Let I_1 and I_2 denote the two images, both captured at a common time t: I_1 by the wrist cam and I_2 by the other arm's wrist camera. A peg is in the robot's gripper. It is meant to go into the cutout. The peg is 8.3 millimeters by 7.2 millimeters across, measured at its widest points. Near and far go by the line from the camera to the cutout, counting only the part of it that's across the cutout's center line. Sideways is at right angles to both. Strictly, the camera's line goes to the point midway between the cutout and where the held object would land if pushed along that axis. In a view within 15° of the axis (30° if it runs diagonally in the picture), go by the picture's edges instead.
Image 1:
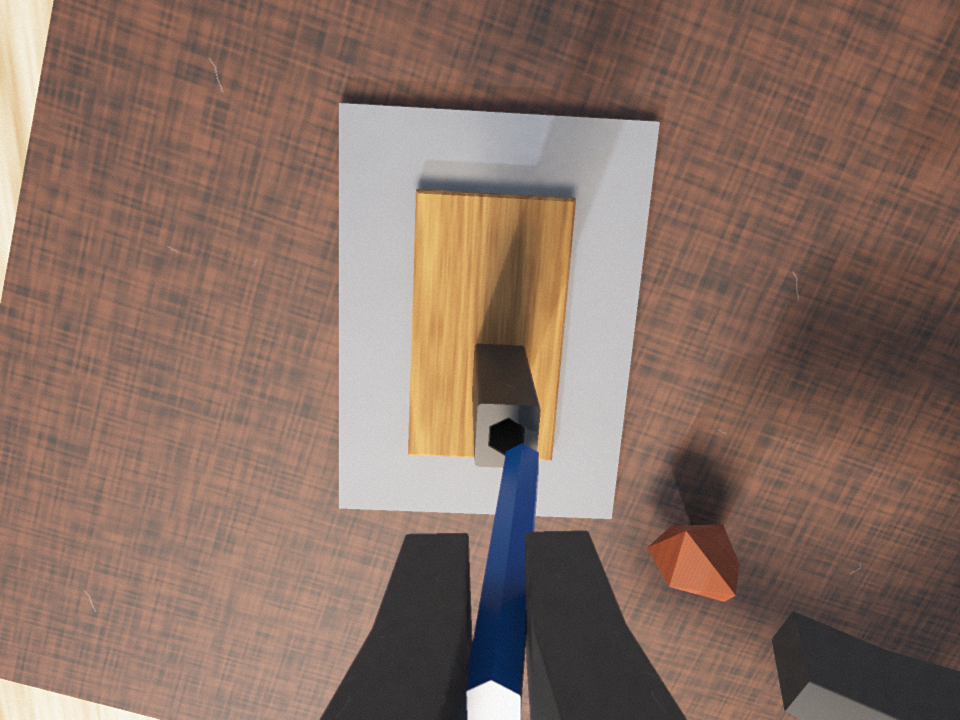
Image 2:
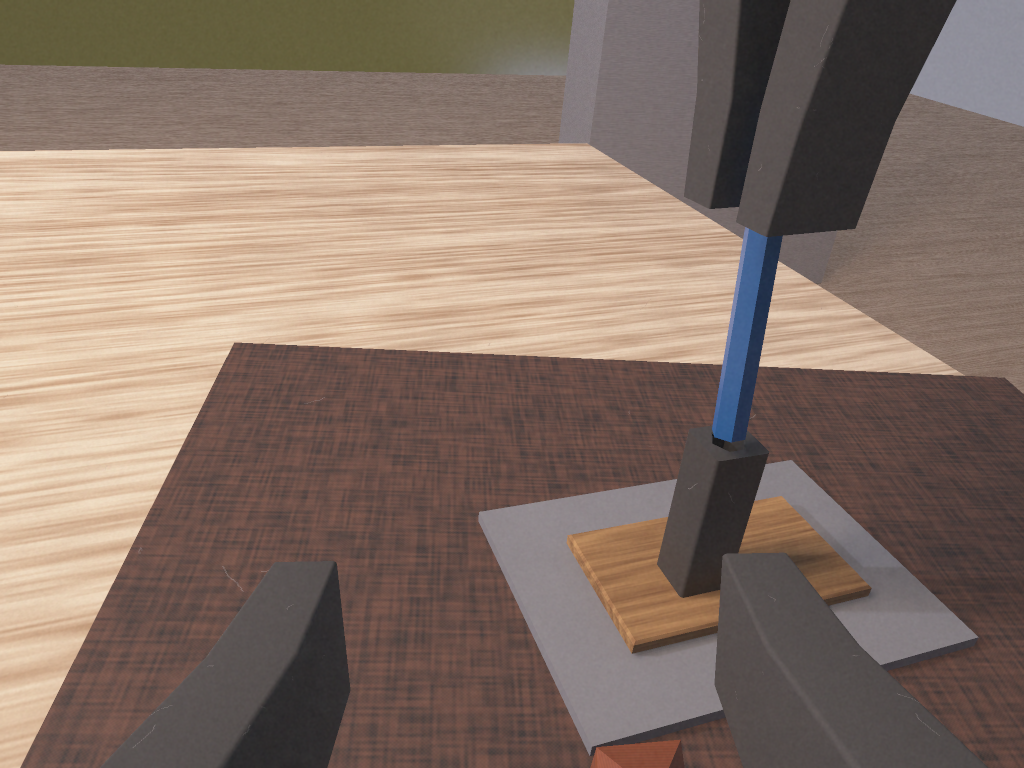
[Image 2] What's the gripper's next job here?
Swing the peg's tail end 5° right and 6° to the near side, pivoting on its tip. Turn it 5° clockwise, as seen from its tail end. Shift the peg 4.8 mm to the far side. Then guide it straight in.
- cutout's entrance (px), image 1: [507, 436]
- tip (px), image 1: [522, 460]
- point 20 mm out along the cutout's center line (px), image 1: [512, 477]
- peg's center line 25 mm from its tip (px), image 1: [515, 516]
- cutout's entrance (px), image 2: [728, 440]
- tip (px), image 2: [728, 434]
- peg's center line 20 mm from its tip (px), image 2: [741, 356]
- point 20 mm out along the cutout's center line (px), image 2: [747, 370]
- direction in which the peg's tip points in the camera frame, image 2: [-0.04, 0.91, 0.41]
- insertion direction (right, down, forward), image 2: [-0.08, 0.86, 0.51]
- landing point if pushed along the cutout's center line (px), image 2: [724, 450]
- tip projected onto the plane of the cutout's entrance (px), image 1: [521, 451]
